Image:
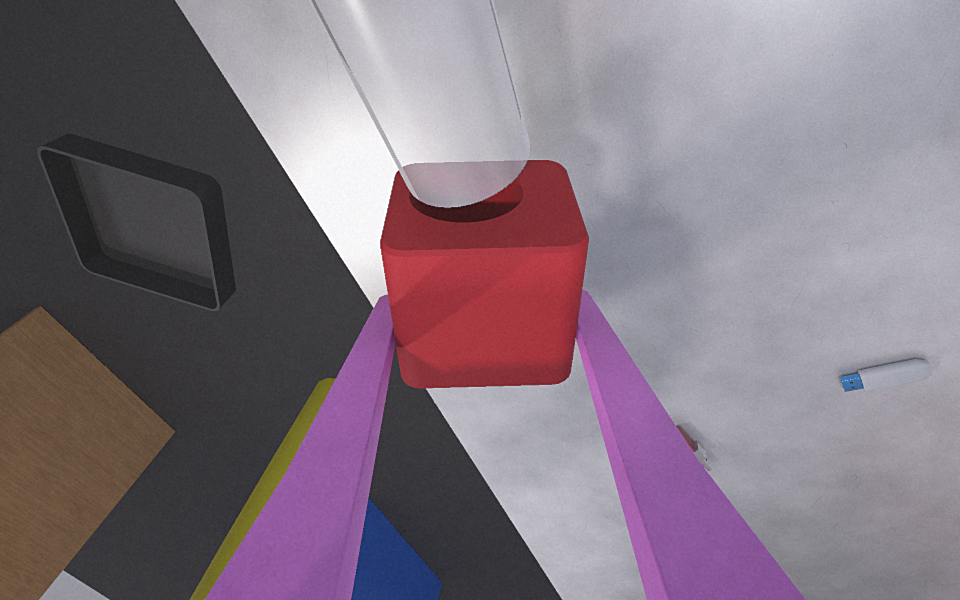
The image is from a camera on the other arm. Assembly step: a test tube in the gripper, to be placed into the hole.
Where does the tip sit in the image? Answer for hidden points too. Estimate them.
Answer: (467, 163)
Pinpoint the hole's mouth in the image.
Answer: (466, 192)
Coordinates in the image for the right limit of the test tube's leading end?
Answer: (524, 148)
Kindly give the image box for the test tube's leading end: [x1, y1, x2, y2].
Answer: [414, 125, 524, 205]
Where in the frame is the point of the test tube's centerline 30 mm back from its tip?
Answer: (415, 28)
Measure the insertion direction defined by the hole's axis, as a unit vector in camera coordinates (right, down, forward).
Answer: [0.02, 0.77, 0.64]
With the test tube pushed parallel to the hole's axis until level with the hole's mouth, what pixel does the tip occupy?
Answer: (469, 217)
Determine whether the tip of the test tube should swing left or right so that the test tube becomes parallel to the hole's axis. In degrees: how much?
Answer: left, 16 deg
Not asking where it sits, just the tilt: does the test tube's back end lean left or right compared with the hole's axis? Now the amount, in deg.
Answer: left, 16 deg
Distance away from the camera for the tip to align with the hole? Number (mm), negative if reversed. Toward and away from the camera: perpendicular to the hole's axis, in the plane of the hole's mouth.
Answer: 12
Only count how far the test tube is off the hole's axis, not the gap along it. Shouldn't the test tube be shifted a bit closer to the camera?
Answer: No
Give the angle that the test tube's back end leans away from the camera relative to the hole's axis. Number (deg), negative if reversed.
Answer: -14
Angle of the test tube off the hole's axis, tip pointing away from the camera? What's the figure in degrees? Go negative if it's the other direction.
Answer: 14
